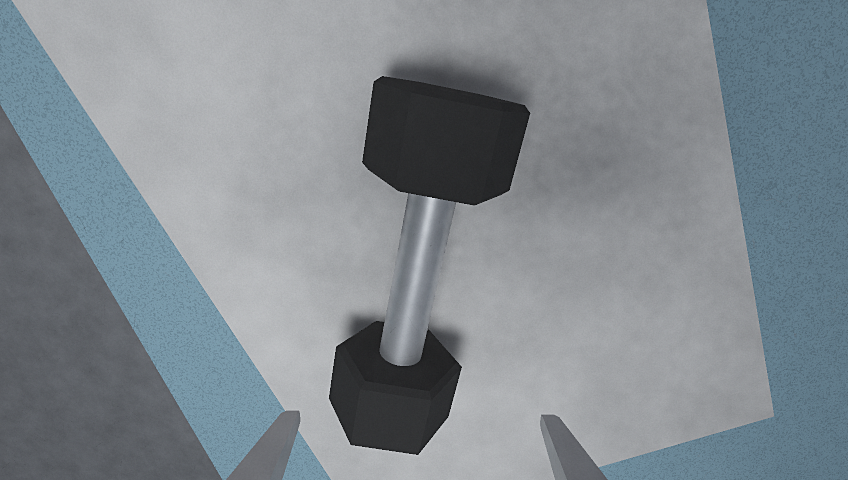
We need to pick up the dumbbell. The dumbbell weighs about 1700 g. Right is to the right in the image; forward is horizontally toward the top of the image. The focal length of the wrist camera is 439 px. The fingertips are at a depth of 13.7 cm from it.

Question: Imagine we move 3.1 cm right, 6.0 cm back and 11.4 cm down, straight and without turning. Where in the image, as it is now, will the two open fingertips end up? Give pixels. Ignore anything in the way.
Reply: (412, 355) and (536, 357)

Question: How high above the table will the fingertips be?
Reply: 1.9 cm

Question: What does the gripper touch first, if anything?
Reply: The dumbbell

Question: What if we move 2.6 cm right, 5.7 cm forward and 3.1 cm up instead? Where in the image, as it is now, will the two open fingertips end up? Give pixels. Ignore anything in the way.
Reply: (358, 303) and (734, 309)

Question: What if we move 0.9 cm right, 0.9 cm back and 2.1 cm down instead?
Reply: (342, 392) and (548, 395)

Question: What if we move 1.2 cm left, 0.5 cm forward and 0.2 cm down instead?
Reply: (261, 398) and (502, 402)
